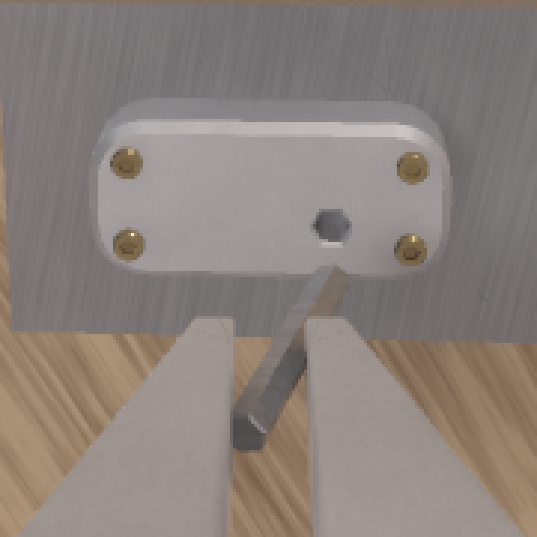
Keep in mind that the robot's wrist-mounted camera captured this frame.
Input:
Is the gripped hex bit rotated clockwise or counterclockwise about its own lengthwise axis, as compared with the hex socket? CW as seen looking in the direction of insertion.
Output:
Counterclockwise
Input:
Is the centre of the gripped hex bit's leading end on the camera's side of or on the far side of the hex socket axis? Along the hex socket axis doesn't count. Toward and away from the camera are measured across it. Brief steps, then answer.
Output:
Tip at [332, 280], hex socket at [331, 227]
Gap along the axis ≈ 23.6 mm
Pushed straight in, it lands at [331, 199]
Its miss has a component of 28.1 px towards the camera
Scale that way ≈ 6.87 px/mm
Offset = 28.1 / 6.87 = 4.1 mm
Answer: Camera's side
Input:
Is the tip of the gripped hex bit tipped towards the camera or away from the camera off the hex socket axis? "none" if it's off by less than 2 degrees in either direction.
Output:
none
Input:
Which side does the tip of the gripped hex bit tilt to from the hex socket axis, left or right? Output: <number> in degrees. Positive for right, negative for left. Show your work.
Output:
Tip at [332, 280]
30 mm back along its center line: [258, 409]
If it were straight, that would be at [333, 418]
The difference has a component of 75.4 px left
At about 9.98 px/mm, that's 75.4 / 9.98 = 7.6 mm
Its tail end leans asin(7.6 / 30) = 15° that way, so its tip points right
Answer: 15
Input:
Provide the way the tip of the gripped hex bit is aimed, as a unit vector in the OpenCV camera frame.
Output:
[0.30, -0.21, 0.93]
